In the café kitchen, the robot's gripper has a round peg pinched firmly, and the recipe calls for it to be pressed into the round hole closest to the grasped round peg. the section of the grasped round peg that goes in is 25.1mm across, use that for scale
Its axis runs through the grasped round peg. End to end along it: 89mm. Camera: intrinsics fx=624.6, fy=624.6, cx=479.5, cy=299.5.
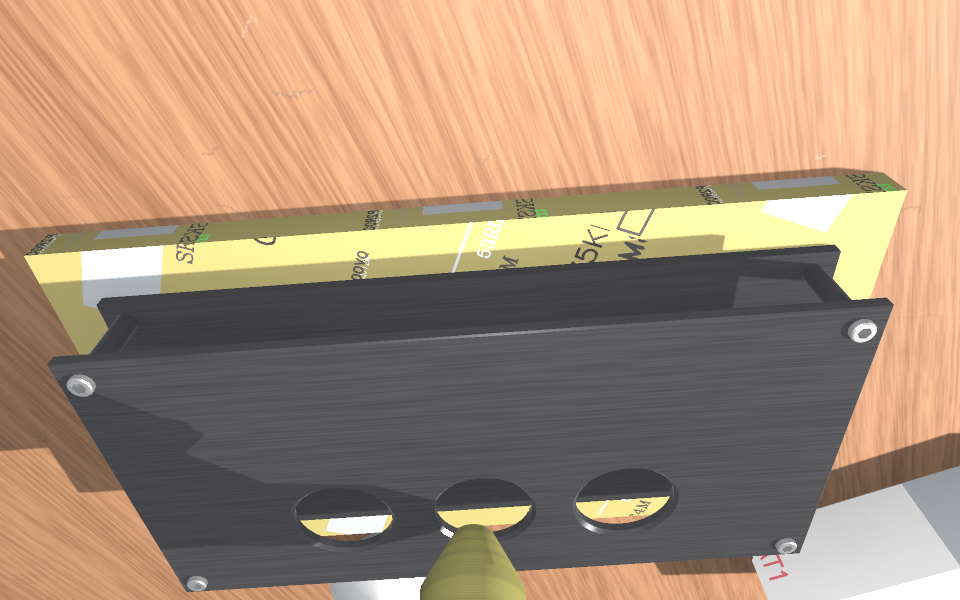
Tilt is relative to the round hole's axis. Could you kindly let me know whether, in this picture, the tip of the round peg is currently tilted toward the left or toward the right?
The tip is tilted toward the right.
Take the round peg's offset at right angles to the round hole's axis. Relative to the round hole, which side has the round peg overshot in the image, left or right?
Left
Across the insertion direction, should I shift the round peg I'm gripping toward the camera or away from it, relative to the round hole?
I should shift it toward the camera.
